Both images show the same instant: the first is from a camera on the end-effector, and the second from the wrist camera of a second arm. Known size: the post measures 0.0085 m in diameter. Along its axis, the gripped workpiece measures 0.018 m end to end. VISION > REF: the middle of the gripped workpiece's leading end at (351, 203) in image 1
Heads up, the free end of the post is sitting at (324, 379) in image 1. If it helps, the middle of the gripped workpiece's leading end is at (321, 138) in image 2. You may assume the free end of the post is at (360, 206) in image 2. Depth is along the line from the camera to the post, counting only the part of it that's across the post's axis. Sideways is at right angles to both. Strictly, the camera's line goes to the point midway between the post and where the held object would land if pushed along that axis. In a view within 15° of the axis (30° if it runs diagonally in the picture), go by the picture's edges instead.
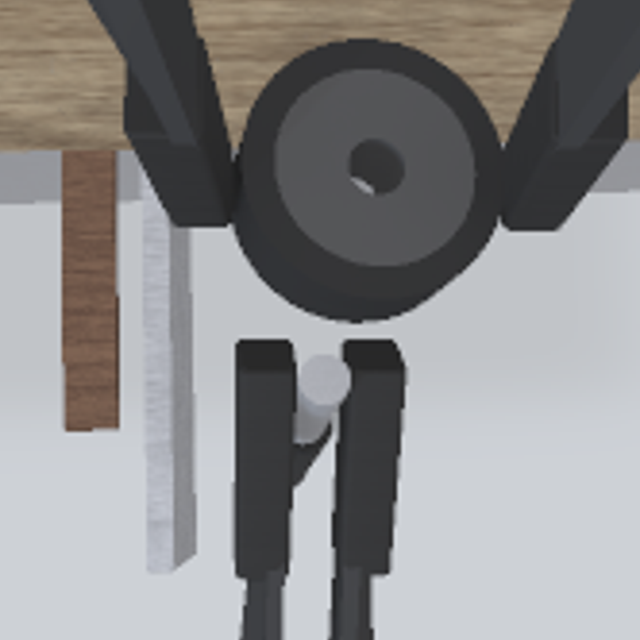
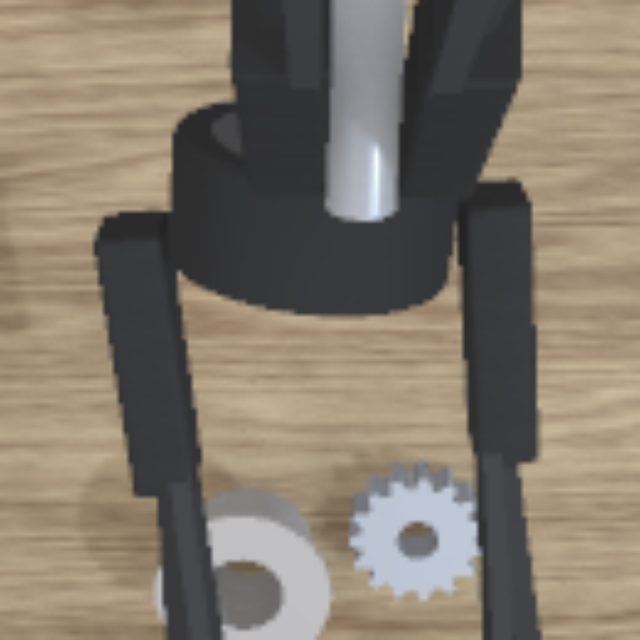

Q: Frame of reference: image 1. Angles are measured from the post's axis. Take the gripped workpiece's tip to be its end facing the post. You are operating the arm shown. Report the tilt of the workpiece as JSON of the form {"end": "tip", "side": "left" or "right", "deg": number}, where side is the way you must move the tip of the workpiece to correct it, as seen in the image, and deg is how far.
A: {"end": "tip", "side": "right", "deg": 6}
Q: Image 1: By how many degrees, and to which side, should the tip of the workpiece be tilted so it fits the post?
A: 6° to the right
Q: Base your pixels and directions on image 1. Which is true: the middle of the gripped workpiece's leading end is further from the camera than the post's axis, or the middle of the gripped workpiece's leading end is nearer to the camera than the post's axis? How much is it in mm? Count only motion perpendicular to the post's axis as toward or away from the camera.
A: Further, 29.0 mm
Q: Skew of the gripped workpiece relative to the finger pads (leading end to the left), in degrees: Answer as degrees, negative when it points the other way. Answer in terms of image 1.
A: 11
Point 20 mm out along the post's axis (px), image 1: (339, 350)
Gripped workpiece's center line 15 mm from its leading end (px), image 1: (372, 173)
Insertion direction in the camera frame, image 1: [-0.14, 0.22, 0.97]
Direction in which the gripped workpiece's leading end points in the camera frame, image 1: [-0.22, 0.17, 0.96]
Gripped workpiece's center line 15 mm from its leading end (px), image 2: (310, 238)
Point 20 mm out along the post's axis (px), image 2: (355, 351)
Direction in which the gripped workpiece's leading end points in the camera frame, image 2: [0.12, -0.90, -0.43]
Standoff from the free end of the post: 2.1 mm
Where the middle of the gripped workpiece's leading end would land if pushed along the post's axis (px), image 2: (321, 123)
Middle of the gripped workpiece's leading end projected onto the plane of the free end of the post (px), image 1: (349, 207)
